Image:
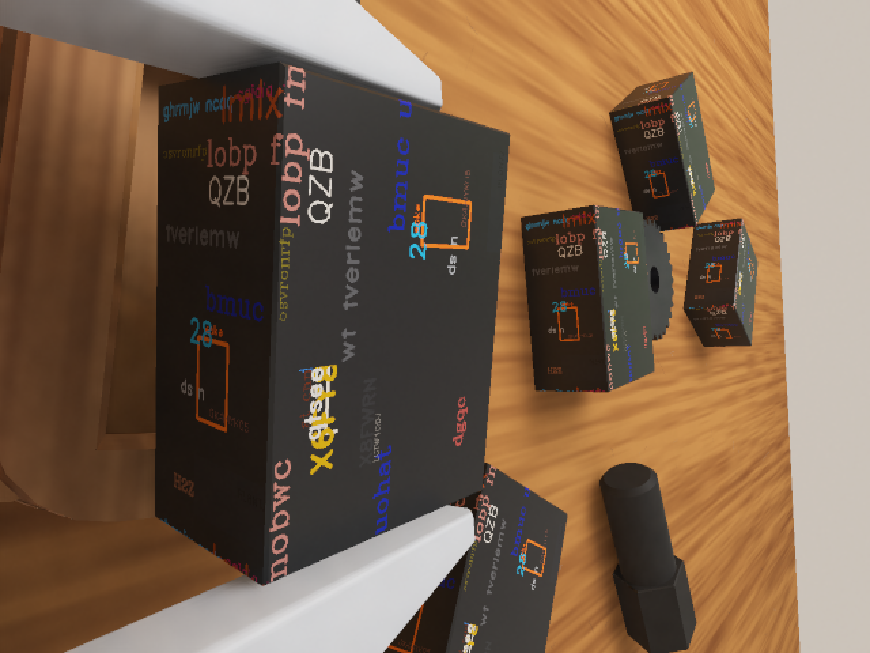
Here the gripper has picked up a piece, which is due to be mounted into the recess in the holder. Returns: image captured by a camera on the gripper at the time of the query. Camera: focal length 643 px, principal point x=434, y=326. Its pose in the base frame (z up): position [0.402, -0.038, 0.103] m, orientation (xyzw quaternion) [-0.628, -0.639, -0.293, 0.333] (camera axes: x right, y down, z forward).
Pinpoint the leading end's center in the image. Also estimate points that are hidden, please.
x=286, y=304
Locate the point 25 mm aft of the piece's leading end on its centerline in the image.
x=403, y=326
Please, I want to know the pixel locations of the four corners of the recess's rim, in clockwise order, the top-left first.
x=154, y=32, x=361, y=138, x=344, y=433, x=112, y=435
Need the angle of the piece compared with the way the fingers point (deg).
88°
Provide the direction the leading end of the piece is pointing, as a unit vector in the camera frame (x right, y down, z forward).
[-0.77, -0.13, 0.63]
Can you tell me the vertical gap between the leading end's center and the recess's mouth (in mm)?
8 mm
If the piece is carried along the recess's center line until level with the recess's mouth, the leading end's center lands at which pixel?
x=254, y=308
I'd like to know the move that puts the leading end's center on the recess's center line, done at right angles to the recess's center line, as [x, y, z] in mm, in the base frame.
[-8.4, 1.4, 0.0]
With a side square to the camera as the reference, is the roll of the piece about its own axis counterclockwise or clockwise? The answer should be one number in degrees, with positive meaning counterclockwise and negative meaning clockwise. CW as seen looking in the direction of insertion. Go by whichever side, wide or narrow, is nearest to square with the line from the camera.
10
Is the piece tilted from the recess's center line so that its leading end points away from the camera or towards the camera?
away
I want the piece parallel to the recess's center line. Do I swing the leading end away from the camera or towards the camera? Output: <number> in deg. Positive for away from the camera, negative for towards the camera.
-4
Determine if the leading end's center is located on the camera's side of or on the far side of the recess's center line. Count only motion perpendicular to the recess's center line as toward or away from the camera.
camera's side
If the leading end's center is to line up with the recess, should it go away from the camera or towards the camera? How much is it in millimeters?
away, 3 mm
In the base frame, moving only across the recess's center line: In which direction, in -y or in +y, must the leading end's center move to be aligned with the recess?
+y
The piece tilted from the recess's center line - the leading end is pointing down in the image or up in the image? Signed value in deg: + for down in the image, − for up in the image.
-10
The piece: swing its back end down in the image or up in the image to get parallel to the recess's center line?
up
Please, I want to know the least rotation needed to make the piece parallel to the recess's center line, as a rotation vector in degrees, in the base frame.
[-2, -10, 0]
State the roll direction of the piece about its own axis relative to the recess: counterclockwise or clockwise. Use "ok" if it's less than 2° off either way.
counterclockwise
